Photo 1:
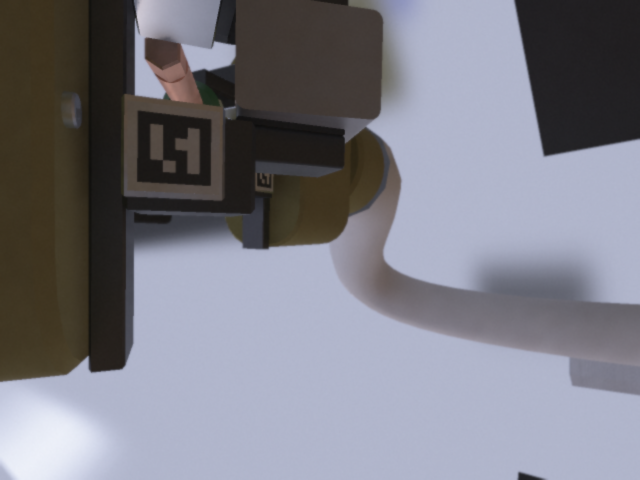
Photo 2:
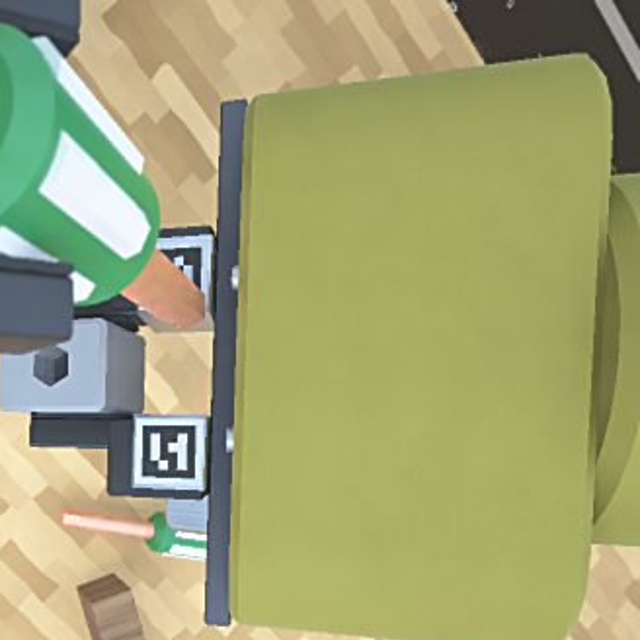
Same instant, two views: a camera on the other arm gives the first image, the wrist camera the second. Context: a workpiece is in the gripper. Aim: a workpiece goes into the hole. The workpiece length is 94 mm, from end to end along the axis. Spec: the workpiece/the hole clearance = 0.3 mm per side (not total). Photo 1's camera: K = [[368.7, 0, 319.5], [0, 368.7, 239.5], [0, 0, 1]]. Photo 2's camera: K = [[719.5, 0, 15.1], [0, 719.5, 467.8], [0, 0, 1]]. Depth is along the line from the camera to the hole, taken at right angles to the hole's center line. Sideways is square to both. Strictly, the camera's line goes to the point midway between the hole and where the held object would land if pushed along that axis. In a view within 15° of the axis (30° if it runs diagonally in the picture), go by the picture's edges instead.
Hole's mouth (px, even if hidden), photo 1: [289, 104]
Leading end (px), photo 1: [162, 49]
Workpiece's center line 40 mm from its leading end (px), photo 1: [185, 97]
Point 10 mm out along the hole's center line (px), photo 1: [285, 115]
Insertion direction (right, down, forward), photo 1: [0.20, 0.04, -0.98]
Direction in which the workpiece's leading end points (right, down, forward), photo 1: [0.20, 0.08, -0.98]
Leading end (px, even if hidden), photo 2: [186, 308]
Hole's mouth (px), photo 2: [50, 364]
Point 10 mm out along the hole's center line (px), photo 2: [31, 360]
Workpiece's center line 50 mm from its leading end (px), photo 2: [100, 241]
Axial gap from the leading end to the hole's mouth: 0.3 mm
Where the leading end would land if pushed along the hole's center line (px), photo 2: [186, 308]
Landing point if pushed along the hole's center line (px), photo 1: [161, 48]

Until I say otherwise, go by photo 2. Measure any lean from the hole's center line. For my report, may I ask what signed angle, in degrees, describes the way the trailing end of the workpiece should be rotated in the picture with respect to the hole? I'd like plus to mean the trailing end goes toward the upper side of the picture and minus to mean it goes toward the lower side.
-2°

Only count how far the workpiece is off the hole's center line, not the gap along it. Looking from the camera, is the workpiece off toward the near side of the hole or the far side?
Near side

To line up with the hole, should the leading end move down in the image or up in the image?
Down

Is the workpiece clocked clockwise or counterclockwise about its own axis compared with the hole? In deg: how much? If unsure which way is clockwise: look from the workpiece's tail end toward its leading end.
0°

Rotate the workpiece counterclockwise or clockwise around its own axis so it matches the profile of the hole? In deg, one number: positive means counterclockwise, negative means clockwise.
0
